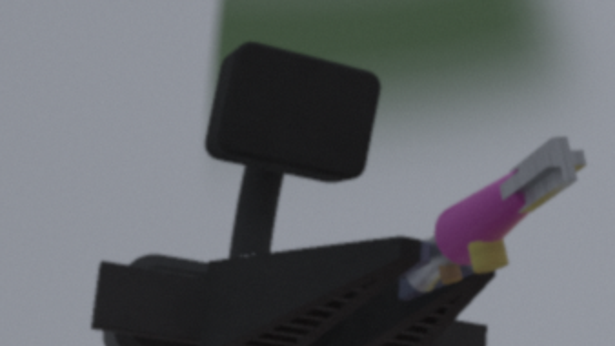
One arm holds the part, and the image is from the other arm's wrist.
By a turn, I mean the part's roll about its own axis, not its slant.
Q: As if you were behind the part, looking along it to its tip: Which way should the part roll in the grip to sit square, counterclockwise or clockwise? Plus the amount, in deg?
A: counterclockwise, 15.9°
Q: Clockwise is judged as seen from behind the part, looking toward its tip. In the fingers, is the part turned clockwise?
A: yes
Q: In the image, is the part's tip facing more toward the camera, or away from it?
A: toward
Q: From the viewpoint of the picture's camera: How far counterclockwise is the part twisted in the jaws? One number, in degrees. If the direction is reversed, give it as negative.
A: 15.9
